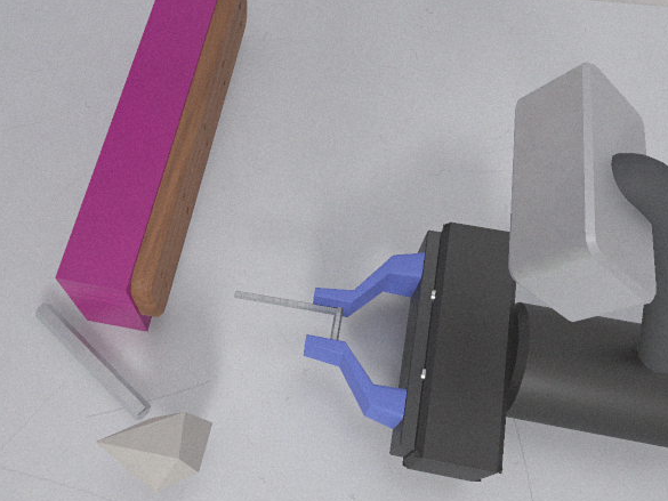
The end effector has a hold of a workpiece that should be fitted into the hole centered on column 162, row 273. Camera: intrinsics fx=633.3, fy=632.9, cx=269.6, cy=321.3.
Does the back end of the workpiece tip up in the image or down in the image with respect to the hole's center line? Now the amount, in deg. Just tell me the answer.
0°

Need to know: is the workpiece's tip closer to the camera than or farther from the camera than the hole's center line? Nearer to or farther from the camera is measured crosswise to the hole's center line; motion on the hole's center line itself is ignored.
farther

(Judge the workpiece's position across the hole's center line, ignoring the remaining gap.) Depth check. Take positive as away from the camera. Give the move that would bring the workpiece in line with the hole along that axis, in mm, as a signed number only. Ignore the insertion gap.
-3

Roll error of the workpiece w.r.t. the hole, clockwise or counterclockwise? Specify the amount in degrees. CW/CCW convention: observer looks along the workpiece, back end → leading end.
Hard to tell from this view: probably between 21° clockwise and 45° counterclockwise. I'd look again from closer, or from another side.

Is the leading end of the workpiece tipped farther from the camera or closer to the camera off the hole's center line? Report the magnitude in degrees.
0°

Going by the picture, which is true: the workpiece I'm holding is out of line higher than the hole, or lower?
lower

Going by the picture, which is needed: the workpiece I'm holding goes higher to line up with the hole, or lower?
higher
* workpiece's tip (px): (235, 294)
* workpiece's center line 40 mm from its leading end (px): (327, 310)
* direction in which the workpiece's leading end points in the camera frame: [-0.98, -0.17, 0.08]
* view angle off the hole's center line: 75°
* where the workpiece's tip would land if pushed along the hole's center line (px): (162, 280)
